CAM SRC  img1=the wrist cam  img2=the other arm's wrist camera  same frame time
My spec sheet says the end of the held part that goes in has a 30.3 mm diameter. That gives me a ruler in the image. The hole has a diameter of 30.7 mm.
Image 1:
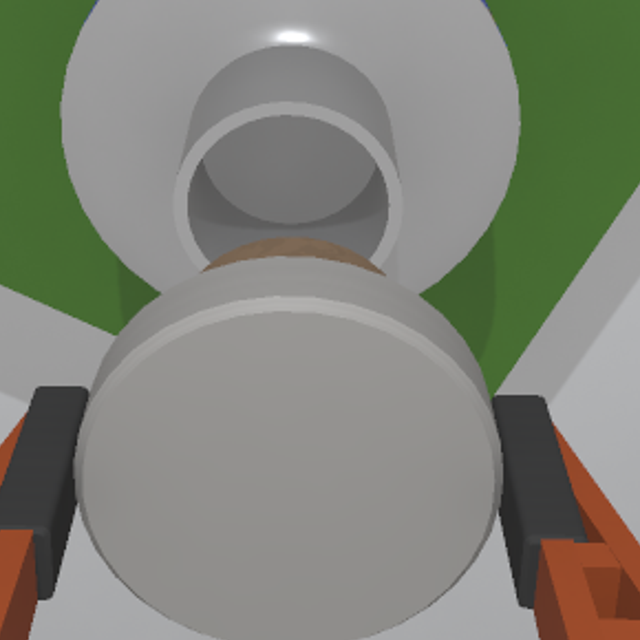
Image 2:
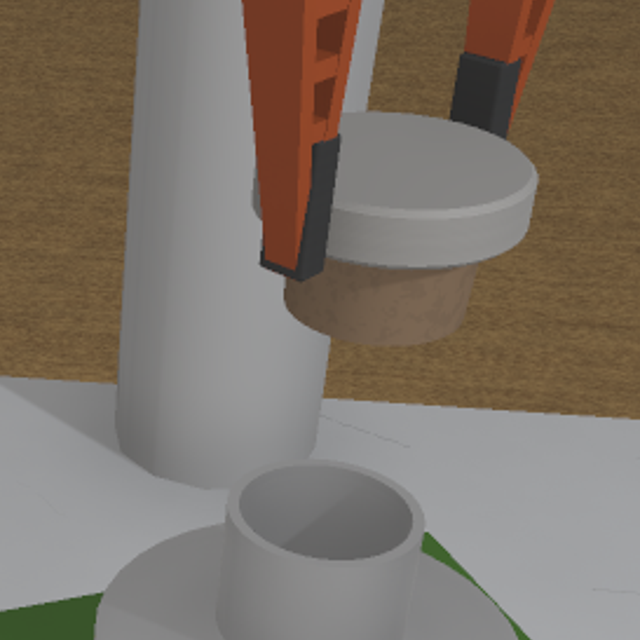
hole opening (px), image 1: (288,208)
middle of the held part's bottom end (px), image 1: (291,345)
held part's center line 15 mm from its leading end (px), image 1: (290,424)
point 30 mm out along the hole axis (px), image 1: (284,314)
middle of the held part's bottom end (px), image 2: (373,304)
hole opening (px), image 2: (325,510)
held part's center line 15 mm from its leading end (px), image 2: (386,219)
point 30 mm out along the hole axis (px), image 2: (346,363)
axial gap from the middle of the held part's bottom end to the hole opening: 42.8 mm
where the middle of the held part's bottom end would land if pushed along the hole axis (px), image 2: (339,521)
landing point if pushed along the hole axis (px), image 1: (295,185)
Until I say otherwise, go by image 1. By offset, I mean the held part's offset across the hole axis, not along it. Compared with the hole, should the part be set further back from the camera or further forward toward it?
Further back
